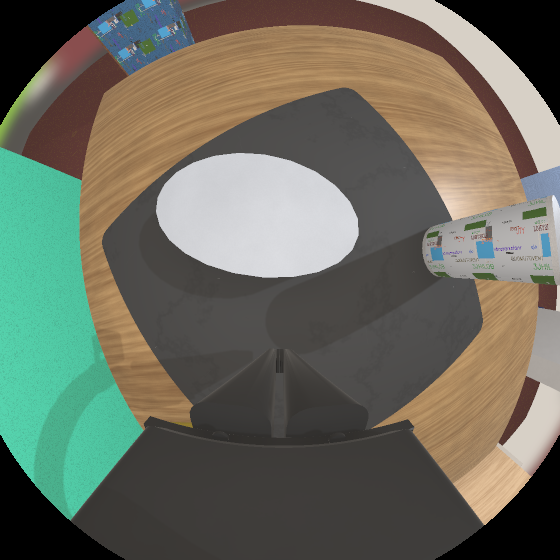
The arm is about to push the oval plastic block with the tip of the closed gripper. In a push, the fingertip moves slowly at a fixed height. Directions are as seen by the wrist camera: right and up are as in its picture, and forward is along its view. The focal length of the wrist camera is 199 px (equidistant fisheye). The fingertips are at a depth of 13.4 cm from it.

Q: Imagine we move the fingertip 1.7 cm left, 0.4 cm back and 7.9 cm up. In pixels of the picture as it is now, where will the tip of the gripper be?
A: [254, 240]

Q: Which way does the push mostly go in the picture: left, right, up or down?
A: up

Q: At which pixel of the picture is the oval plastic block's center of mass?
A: [253, 217]

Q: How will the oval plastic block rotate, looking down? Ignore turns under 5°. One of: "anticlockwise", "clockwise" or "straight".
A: straight
